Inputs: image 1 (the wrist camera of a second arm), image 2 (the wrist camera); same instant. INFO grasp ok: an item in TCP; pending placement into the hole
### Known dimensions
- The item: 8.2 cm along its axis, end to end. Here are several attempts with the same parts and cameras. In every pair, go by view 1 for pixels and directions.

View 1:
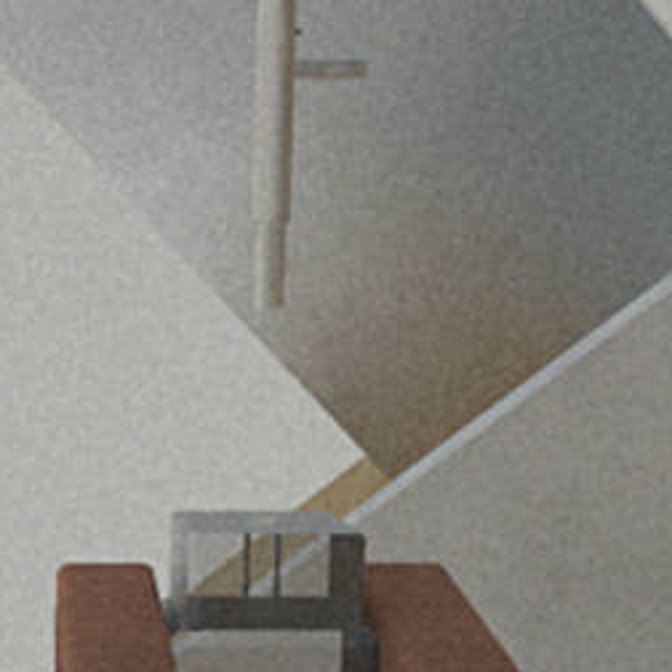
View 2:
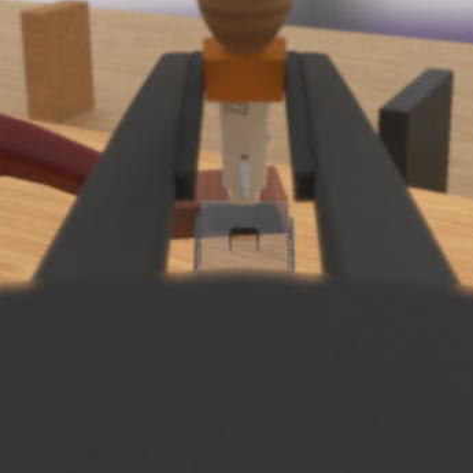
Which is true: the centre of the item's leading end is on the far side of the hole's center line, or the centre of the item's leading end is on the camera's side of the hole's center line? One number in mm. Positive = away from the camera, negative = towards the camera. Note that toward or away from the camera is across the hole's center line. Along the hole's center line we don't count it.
0
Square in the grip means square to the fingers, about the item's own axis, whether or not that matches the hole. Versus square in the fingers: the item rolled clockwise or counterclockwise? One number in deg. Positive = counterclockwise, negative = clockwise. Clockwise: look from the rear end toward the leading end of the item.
0
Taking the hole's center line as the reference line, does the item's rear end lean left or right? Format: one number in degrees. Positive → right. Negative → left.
0
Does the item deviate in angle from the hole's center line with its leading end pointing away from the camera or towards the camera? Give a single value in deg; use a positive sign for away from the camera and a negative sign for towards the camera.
0
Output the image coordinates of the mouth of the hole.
(263, 520)
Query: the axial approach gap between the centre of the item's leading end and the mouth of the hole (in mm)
18 mm

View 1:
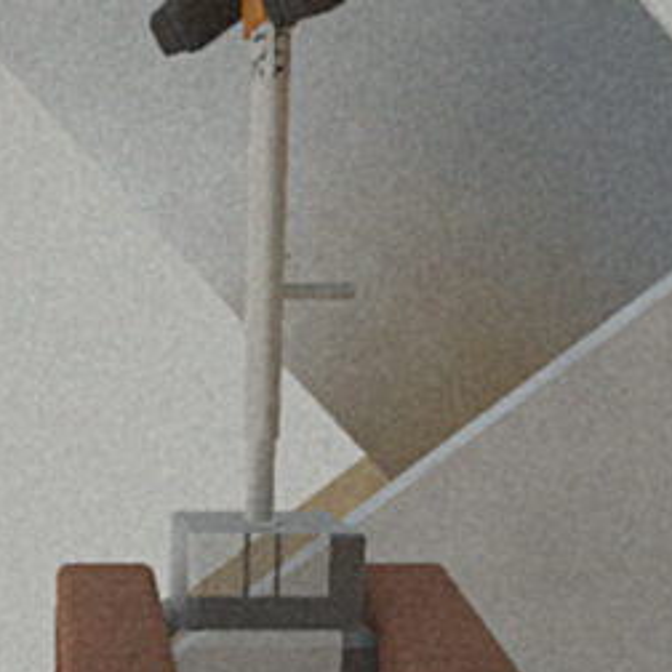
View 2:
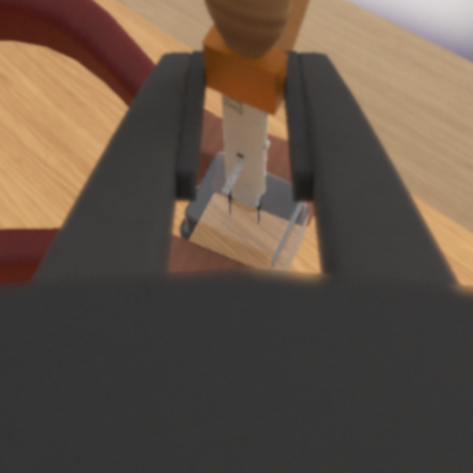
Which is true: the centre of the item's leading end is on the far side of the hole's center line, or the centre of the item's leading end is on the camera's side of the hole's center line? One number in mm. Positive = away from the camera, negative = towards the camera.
0
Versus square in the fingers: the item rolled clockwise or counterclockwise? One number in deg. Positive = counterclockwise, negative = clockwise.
-26
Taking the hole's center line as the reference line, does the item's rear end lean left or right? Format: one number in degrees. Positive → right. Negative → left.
0
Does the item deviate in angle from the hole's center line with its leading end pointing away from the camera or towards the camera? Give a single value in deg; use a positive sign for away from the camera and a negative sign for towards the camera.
0
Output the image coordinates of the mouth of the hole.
(263, 520)
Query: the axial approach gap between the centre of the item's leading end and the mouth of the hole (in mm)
0 mm
